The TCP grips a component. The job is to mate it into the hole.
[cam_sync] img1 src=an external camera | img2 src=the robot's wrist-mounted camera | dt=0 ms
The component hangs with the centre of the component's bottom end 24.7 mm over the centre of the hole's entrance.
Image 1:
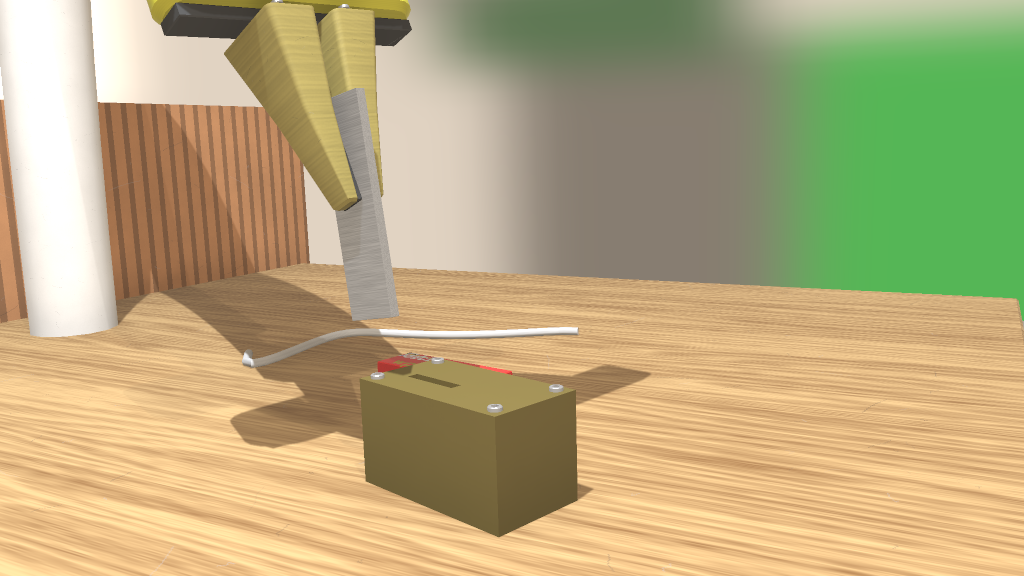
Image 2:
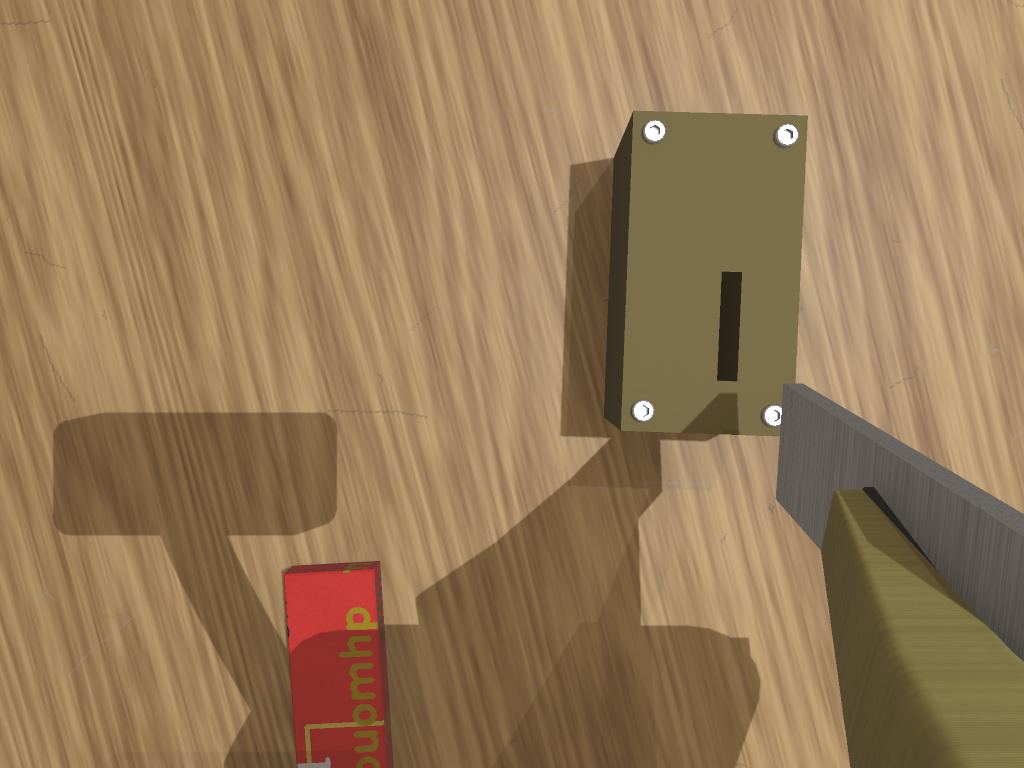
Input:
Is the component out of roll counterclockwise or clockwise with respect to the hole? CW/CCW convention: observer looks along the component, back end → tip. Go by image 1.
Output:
counterclockwise
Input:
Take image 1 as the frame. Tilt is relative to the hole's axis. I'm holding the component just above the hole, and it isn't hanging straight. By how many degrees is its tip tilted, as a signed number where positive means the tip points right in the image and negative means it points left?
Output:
6°
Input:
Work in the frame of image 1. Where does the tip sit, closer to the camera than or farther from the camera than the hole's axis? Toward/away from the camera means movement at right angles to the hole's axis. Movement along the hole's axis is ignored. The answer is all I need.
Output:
farther
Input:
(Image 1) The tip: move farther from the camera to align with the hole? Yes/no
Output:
no
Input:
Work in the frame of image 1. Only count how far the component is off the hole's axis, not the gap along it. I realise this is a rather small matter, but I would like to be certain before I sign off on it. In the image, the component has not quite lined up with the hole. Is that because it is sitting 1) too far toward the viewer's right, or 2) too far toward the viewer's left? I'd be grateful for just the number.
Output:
2
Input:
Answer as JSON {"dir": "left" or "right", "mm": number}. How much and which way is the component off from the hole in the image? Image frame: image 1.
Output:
{"dir": "left", "mm": 23}
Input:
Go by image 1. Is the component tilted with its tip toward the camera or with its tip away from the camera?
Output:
It's tilted 8° with its tip toward the camera.
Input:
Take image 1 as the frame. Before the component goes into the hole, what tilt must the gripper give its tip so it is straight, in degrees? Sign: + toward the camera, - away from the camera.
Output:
-8°
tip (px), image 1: (375, 318)
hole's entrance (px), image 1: (433, 380)
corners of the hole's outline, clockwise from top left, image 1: (407, 376), (417, 373), (461, 385), (451, 388)
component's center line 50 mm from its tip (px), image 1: (357, 203)
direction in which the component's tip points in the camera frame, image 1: [0.15, 0.99, 0.04]
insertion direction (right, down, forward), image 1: [0.03, 0.99, 0.16]
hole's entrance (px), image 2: (729, 326)
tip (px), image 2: (788, 441)
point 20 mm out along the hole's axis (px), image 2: (751, 322)
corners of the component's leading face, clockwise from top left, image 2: (783, 383), (802, 383), (794, 498), (775, 498)
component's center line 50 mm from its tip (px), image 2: (884, 523)
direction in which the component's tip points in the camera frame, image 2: [0.03, -0.20, 0.98]
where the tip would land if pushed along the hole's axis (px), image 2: (757, 431)
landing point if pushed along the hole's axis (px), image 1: (378, 374)
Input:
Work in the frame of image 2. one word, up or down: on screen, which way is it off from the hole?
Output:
down
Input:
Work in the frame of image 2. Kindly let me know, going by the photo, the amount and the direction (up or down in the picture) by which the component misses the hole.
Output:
Down, 27 mm
